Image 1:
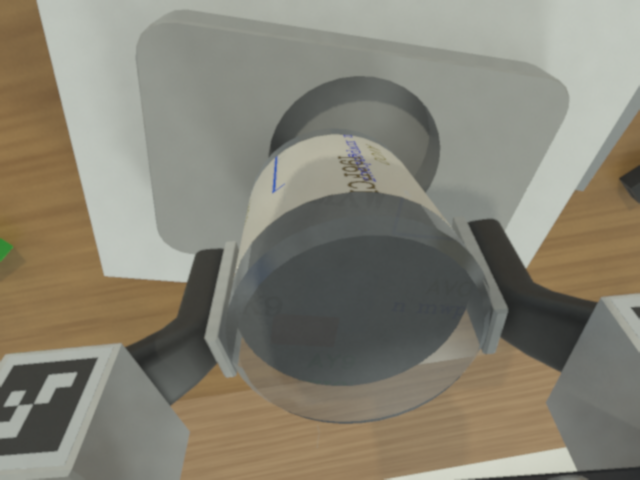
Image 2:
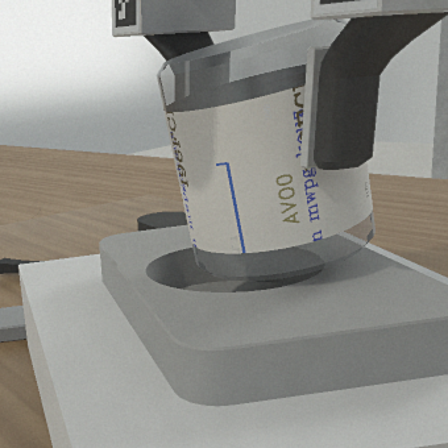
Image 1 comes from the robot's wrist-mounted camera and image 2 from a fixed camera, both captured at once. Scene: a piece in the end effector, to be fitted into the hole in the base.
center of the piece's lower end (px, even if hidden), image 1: (331, 206)
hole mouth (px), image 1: (354, 164)
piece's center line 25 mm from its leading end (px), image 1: (342, 255)
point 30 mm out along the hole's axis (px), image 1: (370, 235)
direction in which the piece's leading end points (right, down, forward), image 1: [-0.07, -0.49, 0.87]
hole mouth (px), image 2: (232, 265)
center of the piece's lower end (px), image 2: (283, 251)
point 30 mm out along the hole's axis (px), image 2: (229, 146)
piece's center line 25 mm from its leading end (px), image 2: (266, 153)
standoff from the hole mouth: 3 mm
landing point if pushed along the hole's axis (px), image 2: (283, 263)
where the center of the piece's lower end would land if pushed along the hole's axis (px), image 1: (330, 200)

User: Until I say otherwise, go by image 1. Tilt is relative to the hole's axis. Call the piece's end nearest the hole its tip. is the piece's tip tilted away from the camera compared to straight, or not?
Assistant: yes

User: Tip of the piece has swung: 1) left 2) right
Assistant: 1

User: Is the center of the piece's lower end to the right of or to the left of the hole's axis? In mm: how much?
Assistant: 8 mm left

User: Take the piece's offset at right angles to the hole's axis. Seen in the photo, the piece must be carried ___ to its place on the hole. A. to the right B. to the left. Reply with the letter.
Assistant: A

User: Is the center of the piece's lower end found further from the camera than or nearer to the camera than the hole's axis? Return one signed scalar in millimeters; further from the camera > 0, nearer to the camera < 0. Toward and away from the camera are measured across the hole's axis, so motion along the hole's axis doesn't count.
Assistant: 10

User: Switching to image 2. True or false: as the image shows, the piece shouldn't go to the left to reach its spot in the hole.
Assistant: False

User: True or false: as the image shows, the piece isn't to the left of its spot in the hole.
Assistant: True

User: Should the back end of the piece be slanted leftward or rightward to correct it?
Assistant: It should be slanted rightward.
